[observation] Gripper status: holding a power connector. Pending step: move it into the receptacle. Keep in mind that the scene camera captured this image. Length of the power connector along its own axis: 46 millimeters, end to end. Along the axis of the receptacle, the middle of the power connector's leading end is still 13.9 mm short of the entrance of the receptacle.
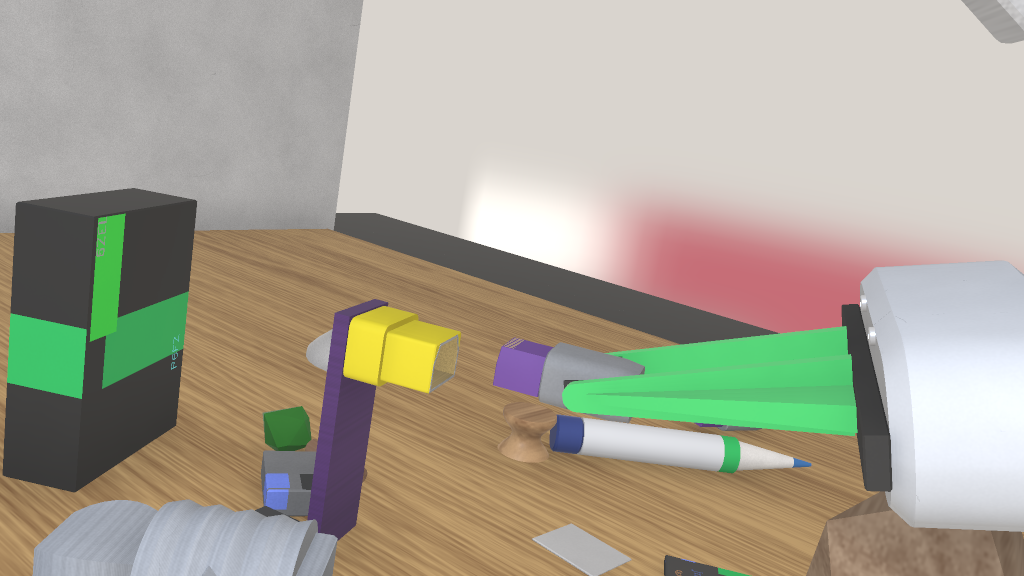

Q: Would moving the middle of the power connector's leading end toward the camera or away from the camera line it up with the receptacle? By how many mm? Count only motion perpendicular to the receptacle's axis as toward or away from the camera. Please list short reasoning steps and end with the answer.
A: Tip at (504,359), receptacle at (445,361)
Gap along the axis ≈ 13.9 mm
Pushed straight in, it lands at (466,349)
Its miss has a component of 16.8 px away from the camera
Scale that way ≈ 0.94 px/mm
Offset = 16.8 / 0.94 = 17.9 mm
Answer: 17.9 mm toward
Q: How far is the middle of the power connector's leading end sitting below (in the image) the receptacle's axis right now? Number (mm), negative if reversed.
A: -5.7
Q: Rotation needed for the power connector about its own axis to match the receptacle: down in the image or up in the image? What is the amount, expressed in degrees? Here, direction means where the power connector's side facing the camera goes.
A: 1° up
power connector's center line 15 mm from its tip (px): (546,370)
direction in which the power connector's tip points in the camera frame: [-0.94, -0.22, 0.27]
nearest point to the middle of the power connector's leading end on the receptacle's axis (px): (486,372)
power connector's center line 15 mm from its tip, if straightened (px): (546,370)
